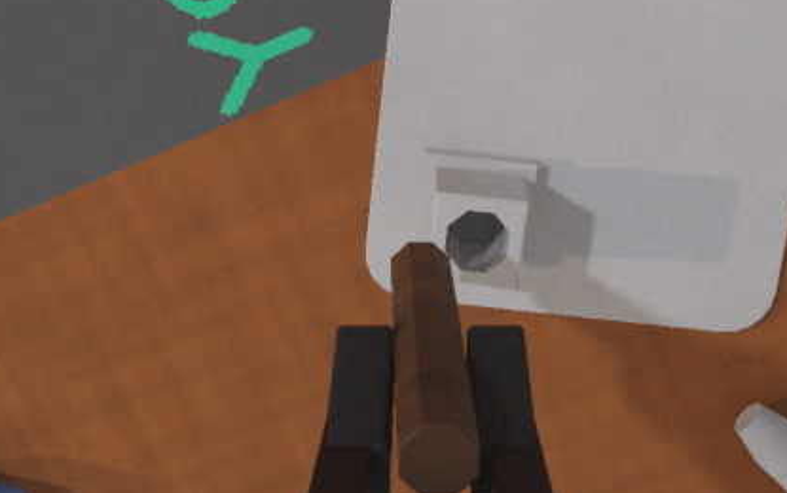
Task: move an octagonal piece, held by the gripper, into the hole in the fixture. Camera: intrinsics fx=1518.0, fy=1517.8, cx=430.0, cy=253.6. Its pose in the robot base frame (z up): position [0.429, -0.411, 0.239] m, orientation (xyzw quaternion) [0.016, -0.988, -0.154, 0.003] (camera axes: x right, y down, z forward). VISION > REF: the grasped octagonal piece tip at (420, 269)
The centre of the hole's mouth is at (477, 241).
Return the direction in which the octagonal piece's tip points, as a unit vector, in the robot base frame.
[0.04, 0.00, -1.00]
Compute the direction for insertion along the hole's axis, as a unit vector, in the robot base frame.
[0.00, 0.00, -1.00]
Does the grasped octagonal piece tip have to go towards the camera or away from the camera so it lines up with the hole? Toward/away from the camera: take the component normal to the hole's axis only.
Away
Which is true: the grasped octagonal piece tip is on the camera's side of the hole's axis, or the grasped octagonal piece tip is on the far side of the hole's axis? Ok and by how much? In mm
Camera's side, 1 mm
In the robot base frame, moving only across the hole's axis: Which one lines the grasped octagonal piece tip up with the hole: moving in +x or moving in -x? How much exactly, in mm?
-x, 8 mm
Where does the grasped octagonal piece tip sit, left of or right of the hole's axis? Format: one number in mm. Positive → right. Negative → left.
-8
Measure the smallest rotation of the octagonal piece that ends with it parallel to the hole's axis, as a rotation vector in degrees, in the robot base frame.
[0, 2, 0]
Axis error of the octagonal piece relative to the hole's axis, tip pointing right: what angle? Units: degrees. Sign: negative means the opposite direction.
-2
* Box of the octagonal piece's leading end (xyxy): [390, 241, 449, 297]
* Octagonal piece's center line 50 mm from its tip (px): (434, 412)
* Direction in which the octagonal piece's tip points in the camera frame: [-0.04, -0.30, 0.95]
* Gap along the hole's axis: 15 mm
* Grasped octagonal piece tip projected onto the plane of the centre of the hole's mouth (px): (420, 237)
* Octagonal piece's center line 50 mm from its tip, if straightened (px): (417, 412)
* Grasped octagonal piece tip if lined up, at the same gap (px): (480, 274)
